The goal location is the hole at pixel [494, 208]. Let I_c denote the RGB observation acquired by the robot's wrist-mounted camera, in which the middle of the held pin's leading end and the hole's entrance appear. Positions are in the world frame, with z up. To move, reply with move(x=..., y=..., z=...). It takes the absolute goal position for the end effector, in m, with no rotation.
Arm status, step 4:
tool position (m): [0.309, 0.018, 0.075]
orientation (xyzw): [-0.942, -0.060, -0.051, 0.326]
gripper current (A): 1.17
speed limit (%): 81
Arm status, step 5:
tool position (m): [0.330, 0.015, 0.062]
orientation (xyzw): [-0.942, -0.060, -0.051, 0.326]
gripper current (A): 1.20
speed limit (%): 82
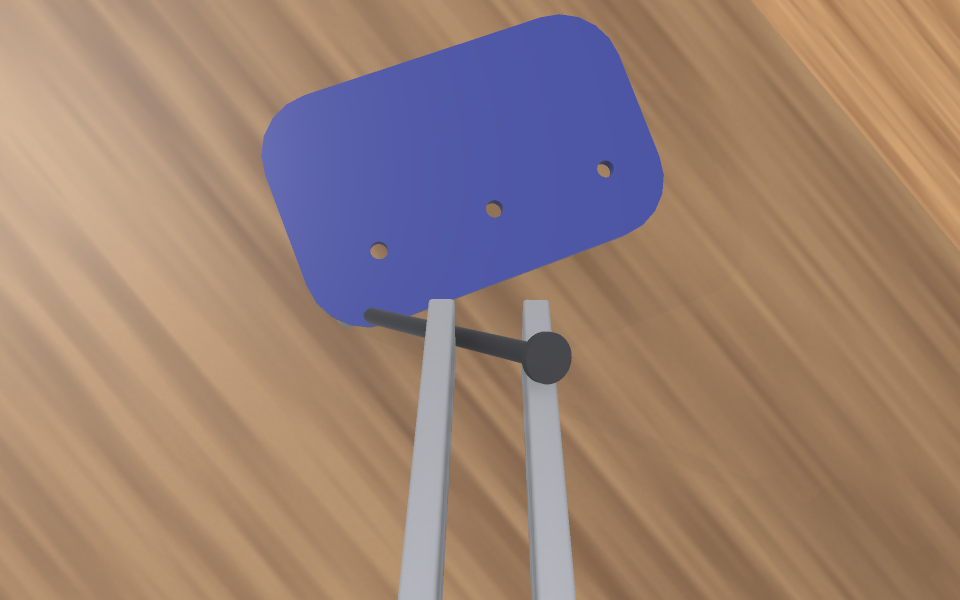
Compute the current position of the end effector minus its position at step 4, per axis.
[0.021, -0.003, -0.013]

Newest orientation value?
[-0.942, -0.060, -0.051, 0.326]

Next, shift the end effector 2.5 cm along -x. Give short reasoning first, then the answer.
Now at [0.330, 0.015, 0.062]
Move by [-0.025, 0.000, 0.000]
x: 0.330 - 0.025 = 0.305
y: 0.015 + 0.000 = 0.015
z: 0.062 + 0.000 = 0.062
Answer: move(x=0.305, y=0.015, z=0.062)
